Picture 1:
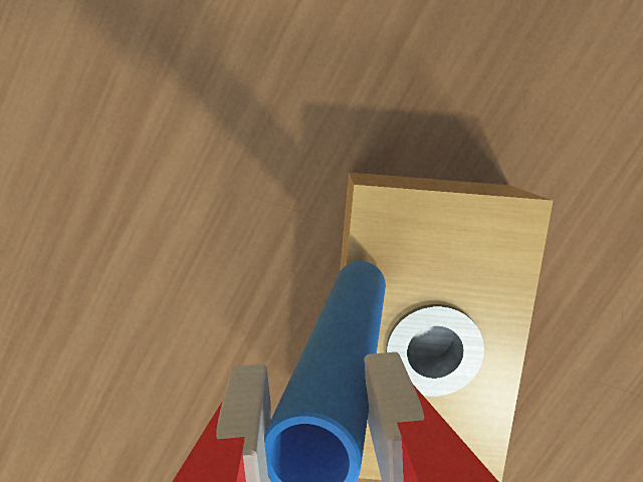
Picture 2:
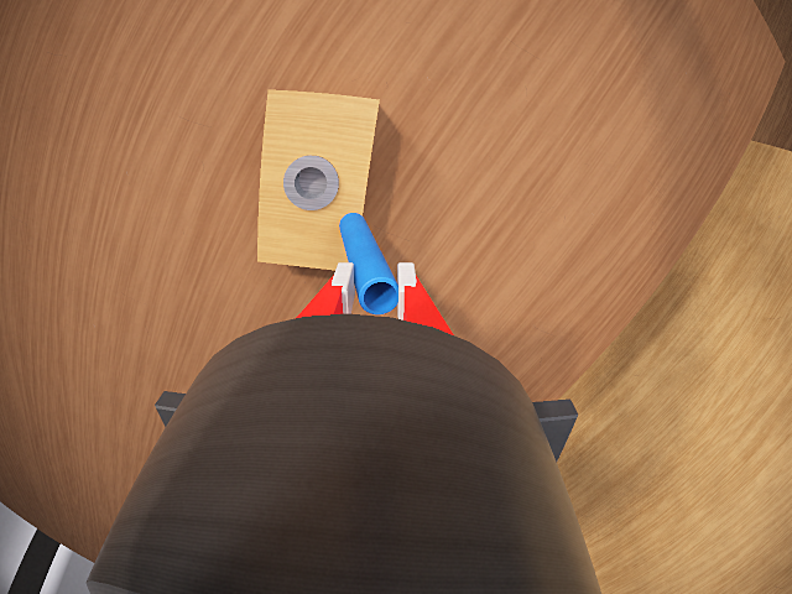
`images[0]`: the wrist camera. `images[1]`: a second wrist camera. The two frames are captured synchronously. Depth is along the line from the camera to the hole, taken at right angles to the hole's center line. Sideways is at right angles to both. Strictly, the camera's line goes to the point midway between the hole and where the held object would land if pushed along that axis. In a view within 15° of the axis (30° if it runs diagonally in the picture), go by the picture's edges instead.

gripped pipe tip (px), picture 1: (360, 284)
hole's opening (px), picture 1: (435, 352)
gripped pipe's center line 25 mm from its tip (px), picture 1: (353, 311)
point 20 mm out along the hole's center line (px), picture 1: (448, 381)
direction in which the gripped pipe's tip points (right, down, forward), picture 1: [0.17, -0.21, 0.96]
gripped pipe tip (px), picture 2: (352, 225)
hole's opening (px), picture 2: (310, 183)
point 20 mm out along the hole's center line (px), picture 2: (305, 189)
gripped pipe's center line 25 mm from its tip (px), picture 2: (357, 239)
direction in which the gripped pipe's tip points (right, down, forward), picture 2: [-0.20, -0.46, 0.86]
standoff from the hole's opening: 1.4 mm
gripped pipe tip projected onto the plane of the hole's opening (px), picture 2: (352, 224)
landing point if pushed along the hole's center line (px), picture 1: (360, 283)
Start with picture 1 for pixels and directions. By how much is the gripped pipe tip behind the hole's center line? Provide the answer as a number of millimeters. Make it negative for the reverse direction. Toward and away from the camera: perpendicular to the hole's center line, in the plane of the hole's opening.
-32.4
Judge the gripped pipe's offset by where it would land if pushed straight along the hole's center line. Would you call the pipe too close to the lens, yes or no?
Yes
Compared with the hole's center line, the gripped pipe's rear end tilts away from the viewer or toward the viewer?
toward
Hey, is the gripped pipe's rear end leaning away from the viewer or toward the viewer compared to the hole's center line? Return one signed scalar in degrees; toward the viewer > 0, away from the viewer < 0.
4
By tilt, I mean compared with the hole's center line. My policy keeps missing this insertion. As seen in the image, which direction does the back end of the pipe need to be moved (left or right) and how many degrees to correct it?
Right, 8 degrees
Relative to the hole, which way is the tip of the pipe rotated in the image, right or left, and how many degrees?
Right, 8 degrees
